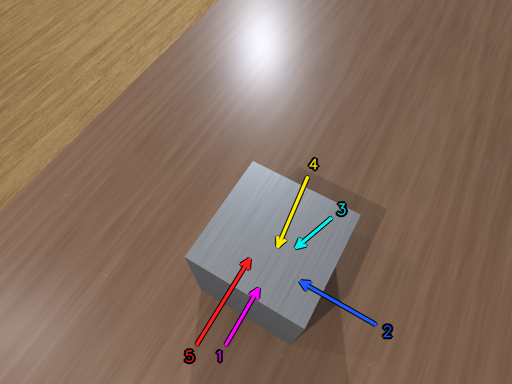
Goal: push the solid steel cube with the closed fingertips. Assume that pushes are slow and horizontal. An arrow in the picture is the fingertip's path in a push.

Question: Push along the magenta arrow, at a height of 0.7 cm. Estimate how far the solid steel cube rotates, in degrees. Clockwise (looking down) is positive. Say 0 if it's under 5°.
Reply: 0
